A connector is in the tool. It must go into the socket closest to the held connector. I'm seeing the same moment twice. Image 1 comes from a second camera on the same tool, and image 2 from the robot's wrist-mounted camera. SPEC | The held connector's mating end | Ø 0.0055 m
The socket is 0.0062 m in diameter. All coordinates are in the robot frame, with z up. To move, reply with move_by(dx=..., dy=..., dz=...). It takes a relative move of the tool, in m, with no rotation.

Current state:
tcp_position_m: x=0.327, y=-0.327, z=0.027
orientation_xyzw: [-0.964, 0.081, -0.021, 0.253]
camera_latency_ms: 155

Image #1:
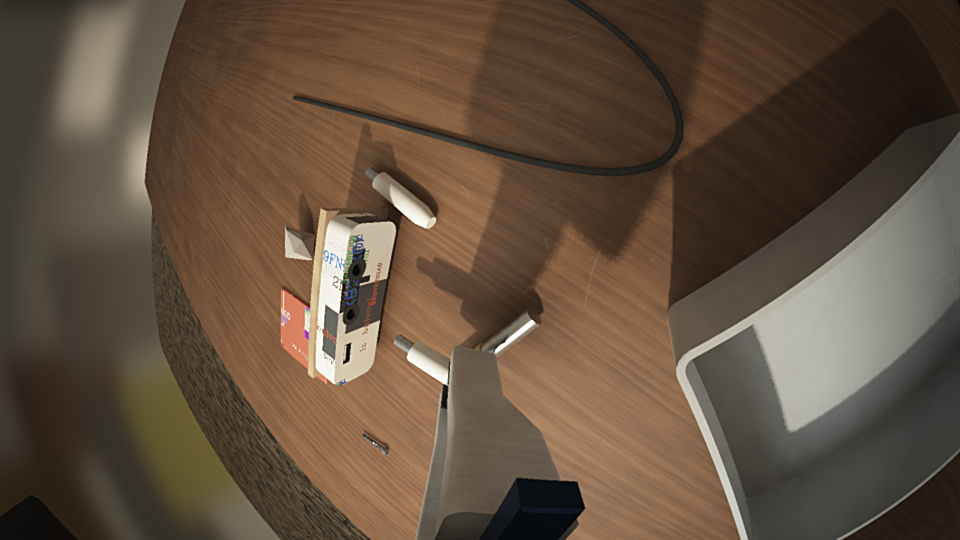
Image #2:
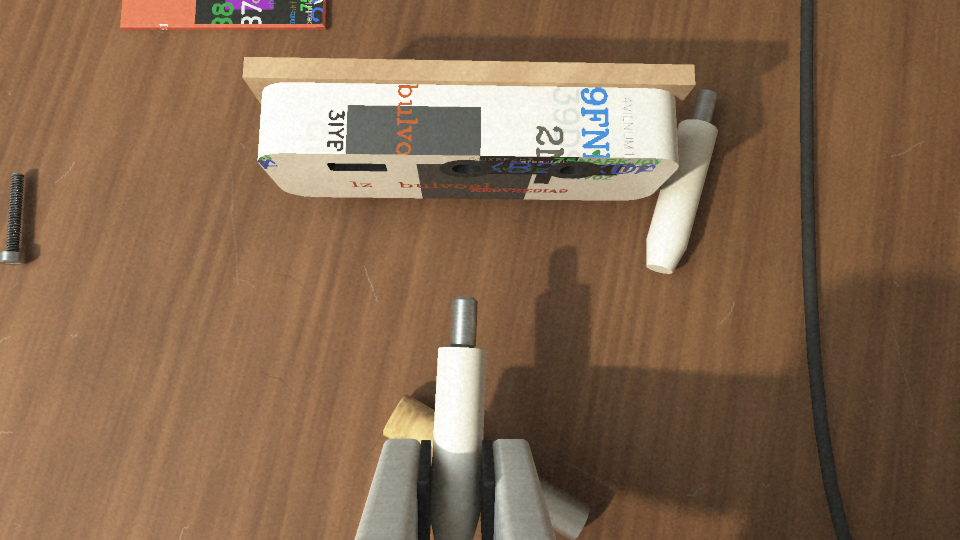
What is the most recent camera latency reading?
155 ms
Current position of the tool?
x=0.327, y=-0.327, z=0.027
